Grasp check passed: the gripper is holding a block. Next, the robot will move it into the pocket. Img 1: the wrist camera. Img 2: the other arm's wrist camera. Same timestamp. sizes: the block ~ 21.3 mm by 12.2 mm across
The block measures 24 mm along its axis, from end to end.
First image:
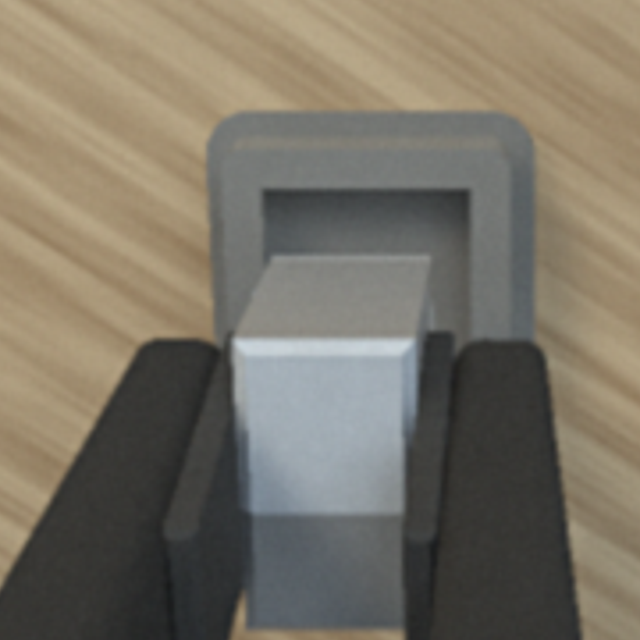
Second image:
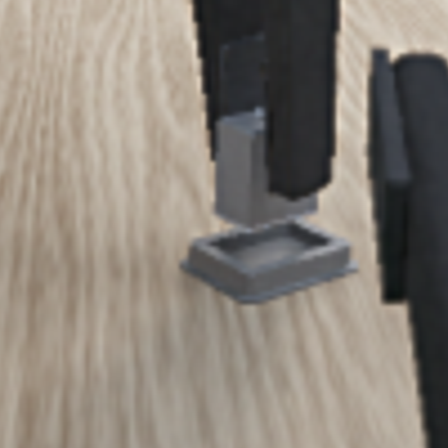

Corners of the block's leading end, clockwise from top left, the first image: (285, 266), (419, 266), (423, 502), (293, 501)
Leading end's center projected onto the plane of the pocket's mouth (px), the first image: (361, 362)
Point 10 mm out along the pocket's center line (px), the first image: (359, 380)
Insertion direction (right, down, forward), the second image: [-0.05, 0.94, 0.32]
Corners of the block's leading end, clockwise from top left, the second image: (218, 218), (282, 201), (312, 215), (247, 233)
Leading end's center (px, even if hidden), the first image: (355, 386)
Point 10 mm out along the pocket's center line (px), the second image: (273, 202)
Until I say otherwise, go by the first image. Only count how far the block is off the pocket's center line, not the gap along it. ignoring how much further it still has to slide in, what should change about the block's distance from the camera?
make it closer
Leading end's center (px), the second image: (265, 216)
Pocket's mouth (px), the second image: (271, 242)
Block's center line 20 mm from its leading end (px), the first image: (332, 471)
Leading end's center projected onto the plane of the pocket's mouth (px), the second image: (264, 243)
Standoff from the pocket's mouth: 6.6 mm
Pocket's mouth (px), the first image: (369, 343)
